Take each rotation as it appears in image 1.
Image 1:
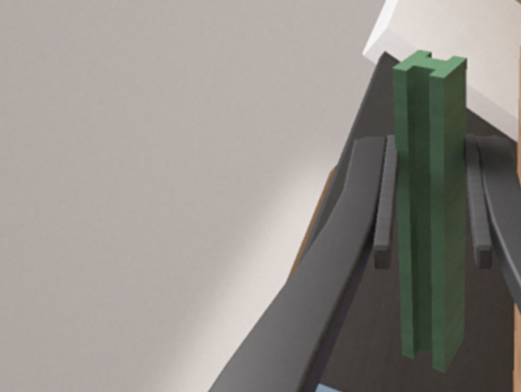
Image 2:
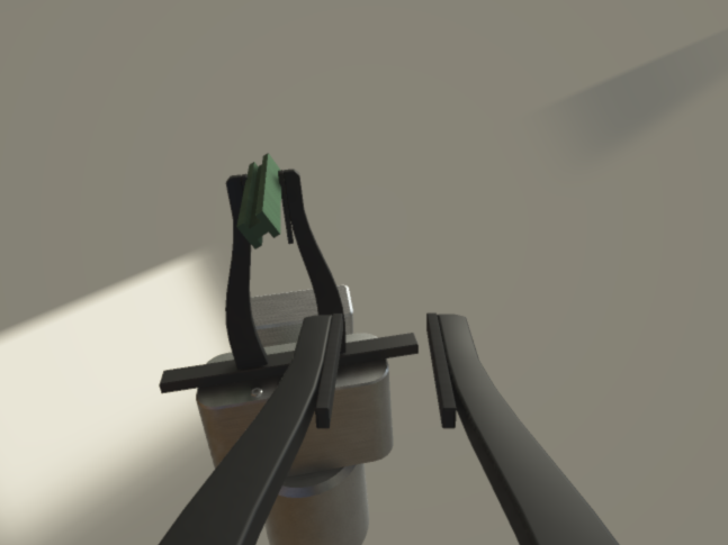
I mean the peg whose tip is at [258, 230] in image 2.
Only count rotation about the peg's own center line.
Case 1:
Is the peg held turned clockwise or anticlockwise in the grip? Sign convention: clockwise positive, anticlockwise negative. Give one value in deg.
27
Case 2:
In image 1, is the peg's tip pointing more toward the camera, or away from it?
Away
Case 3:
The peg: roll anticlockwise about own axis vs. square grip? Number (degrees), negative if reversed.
-27
